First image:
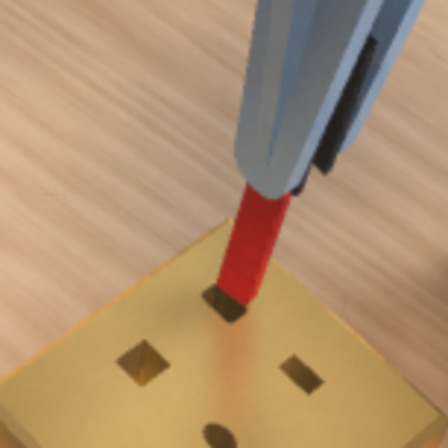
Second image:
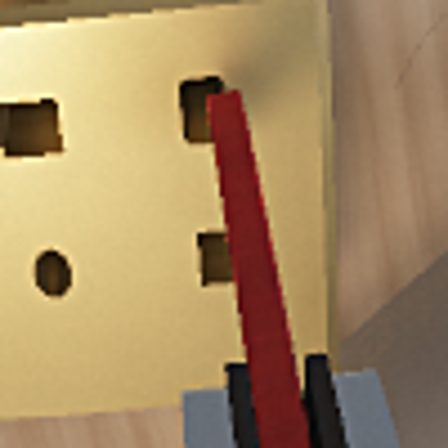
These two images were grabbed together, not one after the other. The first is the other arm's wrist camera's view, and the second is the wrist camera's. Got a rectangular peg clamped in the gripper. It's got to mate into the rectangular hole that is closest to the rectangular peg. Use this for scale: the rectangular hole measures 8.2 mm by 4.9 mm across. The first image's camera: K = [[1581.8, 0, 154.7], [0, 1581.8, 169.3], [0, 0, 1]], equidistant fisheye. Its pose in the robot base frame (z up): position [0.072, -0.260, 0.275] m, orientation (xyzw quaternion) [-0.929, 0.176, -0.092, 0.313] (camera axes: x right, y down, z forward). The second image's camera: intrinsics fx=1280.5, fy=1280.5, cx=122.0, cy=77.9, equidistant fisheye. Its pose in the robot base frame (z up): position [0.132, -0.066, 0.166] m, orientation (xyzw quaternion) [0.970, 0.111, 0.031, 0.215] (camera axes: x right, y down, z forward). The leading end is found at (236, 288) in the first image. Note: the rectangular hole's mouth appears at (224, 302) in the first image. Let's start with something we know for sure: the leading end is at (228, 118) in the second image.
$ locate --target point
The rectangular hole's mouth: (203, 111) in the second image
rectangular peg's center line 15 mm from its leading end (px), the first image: (250, 245)
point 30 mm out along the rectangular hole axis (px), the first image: (242, 203)
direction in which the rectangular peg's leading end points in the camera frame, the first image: [-0.12, 0.56, 0.82]
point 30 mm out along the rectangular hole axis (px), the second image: (226, 257)
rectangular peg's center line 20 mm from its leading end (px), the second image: (248, 226)
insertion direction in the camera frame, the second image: [-0.01, -0.42, 0.91]
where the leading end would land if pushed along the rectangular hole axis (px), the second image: (226, 109)
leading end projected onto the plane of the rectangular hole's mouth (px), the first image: (235, 295)
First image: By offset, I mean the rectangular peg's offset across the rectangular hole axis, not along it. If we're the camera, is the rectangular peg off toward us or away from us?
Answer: away from us
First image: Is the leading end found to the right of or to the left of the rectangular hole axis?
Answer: right
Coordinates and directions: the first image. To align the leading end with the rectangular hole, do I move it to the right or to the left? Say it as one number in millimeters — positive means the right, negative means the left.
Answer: -1.7
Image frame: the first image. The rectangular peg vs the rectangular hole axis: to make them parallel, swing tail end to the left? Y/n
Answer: yes
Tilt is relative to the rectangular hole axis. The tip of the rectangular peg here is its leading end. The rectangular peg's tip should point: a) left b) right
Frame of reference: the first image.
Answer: b
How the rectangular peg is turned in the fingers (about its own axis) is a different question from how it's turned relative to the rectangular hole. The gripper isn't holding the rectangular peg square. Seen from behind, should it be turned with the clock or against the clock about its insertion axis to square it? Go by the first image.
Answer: It should be turned with the clock.
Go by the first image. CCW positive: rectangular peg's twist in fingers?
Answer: +8°
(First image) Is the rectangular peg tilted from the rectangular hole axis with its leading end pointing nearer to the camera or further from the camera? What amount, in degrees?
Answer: 3° further
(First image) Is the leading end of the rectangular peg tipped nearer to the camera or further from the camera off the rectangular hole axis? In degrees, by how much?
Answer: 3° further
